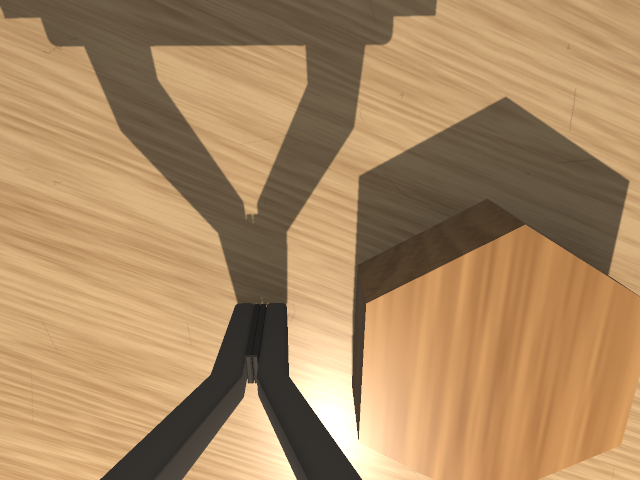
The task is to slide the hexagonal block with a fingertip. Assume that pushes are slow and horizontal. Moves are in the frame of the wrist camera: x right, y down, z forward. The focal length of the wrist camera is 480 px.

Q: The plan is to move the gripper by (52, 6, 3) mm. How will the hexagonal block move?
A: It slides along with almost no turn.

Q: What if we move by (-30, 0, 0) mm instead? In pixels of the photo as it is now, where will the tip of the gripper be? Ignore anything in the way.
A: (166, 316)

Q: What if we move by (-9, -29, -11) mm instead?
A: (224, 220)
